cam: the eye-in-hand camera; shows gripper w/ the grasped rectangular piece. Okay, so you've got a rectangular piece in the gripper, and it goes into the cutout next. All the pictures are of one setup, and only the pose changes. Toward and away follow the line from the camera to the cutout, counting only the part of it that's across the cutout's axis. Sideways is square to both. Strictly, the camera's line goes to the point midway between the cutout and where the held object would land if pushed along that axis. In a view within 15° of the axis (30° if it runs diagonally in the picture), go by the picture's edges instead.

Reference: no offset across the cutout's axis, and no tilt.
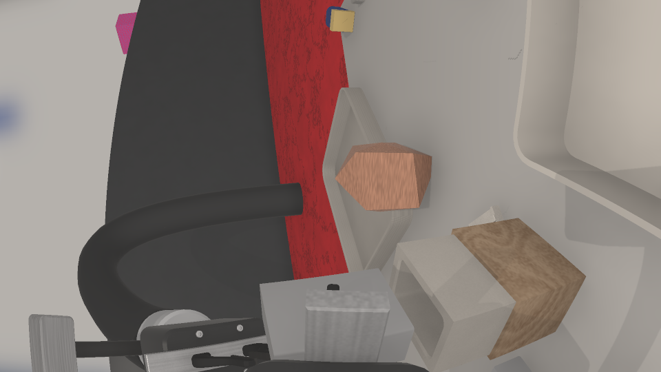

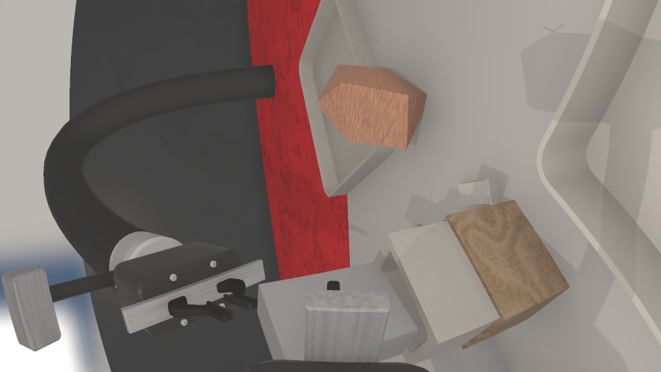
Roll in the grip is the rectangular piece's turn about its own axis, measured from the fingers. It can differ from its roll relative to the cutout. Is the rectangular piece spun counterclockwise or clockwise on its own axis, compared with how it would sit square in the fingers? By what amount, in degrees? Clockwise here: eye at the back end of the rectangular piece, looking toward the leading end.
10.6 degrees clockwise
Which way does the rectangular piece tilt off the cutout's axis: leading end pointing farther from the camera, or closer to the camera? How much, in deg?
5.7 degrees farther
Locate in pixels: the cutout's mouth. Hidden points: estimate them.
(398, 303)

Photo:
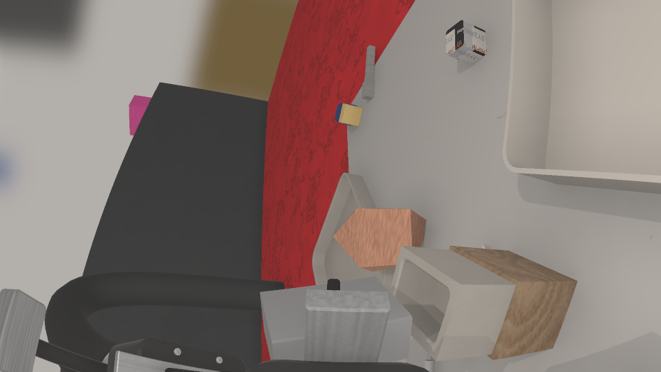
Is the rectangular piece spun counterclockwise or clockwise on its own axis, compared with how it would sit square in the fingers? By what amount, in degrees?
15.1 degrees counterclockwise
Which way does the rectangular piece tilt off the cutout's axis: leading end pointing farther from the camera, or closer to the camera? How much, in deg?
5.8 degrees closer
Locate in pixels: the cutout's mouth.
(417, 298)

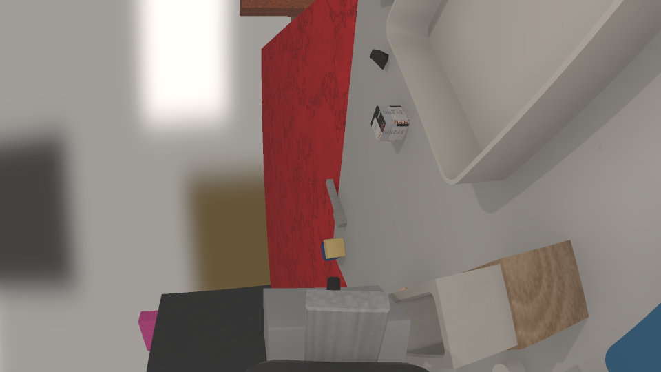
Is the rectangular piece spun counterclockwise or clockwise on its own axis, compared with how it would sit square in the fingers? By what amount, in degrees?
20.8 degrees counterclockwise
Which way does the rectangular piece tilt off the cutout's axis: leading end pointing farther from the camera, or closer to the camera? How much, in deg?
0.2 degrees closer
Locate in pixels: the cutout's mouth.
(414, 327)

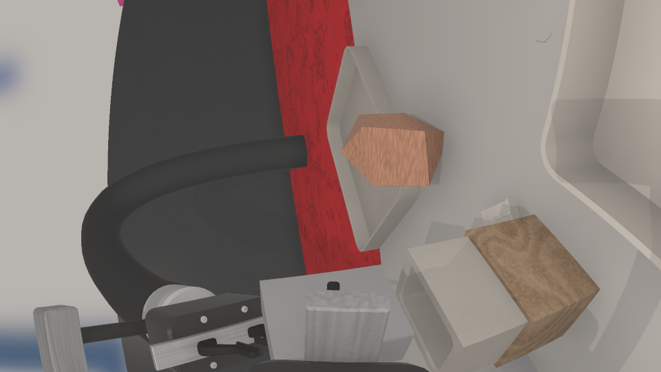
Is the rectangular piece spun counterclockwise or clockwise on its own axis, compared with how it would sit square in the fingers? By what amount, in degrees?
8.0 degrees clockwise
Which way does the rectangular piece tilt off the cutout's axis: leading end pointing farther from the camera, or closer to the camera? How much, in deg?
2.5 degrees farther
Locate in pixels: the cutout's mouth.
(423, 318)

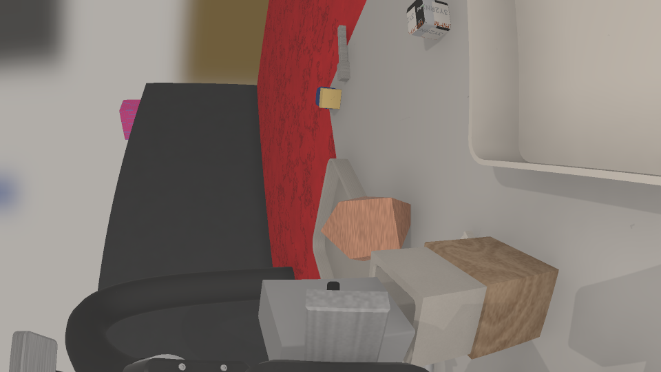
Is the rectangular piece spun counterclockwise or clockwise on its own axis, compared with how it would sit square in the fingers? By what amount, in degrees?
3.9 degrees counterclockwise
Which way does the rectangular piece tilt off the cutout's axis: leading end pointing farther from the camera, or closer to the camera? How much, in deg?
5.3 degrees farther
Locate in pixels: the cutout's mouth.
(389, 305)

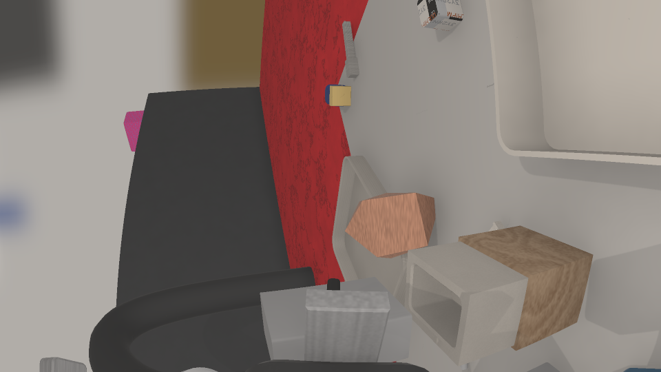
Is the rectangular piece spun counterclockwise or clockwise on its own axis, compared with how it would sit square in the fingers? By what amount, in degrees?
16.2 degrees counterclockwise
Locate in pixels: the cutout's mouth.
(431, 304)

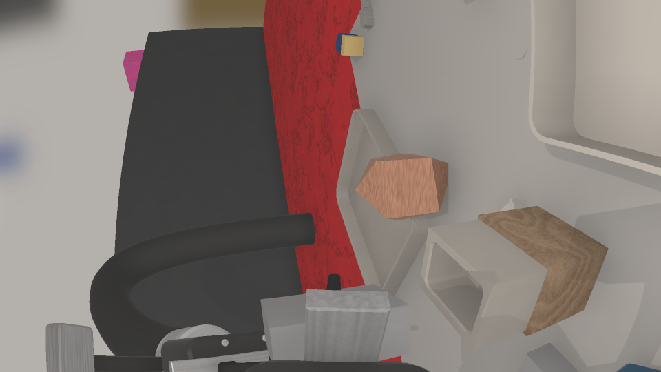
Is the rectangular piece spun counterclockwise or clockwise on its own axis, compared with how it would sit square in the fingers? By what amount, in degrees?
28.3 degrees counterclockwise
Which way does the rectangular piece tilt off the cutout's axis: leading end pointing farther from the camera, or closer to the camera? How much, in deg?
0.0 degrees
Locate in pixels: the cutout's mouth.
(450, 286)
